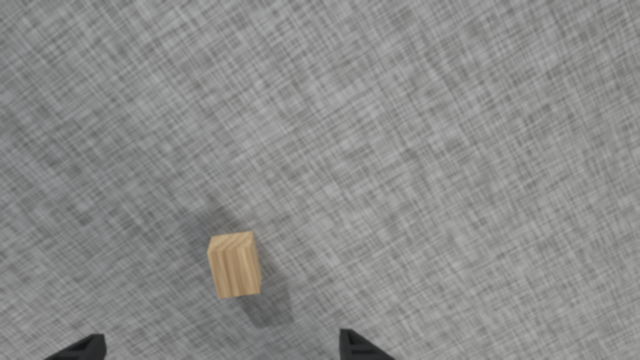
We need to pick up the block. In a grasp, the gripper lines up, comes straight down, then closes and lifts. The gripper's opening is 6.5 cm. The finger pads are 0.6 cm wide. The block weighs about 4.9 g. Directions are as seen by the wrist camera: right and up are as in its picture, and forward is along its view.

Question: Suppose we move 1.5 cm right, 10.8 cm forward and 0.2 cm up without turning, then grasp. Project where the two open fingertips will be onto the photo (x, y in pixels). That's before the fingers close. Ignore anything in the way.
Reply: (228, 267) and (360, 265)

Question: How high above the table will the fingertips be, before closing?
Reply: 0.8 cm

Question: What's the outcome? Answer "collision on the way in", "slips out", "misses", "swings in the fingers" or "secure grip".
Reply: collision on the way in

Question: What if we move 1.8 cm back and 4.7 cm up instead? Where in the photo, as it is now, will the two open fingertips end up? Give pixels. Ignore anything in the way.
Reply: (75, 173) and (341, 172)

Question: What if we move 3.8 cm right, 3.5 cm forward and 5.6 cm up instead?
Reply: (259, 148) and (444, 147)
